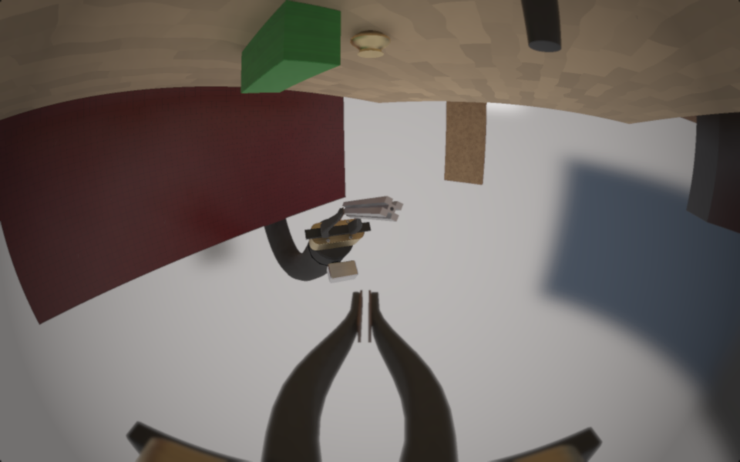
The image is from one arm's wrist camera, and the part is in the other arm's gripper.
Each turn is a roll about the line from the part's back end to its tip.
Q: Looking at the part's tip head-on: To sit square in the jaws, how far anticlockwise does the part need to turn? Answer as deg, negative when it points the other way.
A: +28.9

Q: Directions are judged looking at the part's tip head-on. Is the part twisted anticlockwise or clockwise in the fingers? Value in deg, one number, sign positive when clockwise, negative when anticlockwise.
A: +28.9

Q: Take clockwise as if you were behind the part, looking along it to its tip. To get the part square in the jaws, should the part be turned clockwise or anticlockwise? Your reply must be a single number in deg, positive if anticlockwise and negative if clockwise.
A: -28.9

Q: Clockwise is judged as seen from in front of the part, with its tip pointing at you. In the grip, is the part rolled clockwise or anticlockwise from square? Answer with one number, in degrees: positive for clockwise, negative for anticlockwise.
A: +28.9
